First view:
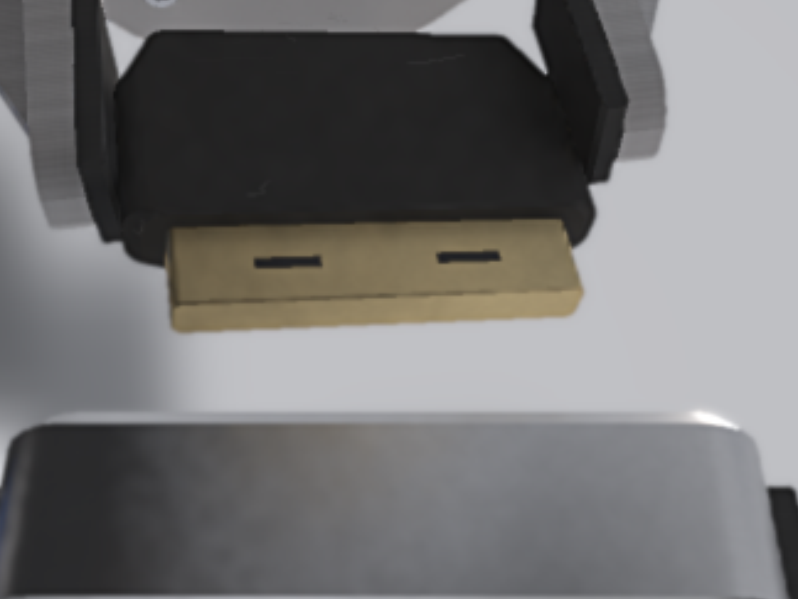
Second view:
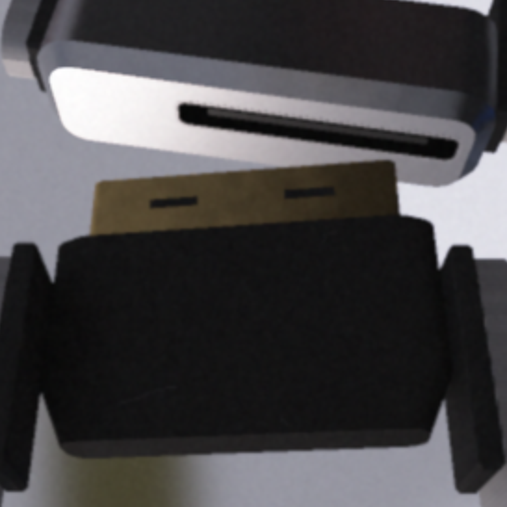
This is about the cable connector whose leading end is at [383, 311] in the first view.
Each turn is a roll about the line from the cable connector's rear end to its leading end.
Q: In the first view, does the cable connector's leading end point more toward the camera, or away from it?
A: Toward
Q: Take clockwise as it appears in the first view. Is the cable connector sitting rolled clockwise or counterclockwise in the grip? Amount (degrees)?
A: 8.4° clockwise
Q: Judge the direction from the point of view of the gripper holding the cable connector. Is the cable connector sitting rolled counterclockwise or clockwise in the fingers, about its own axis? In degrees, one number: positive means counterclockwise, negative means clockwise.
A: 8.4
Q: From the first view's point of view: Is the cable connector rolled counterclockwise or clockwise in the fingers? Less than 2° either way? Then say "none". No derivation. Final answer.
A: Clockwise
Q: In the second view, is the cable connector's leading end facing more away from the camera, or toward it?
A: Away
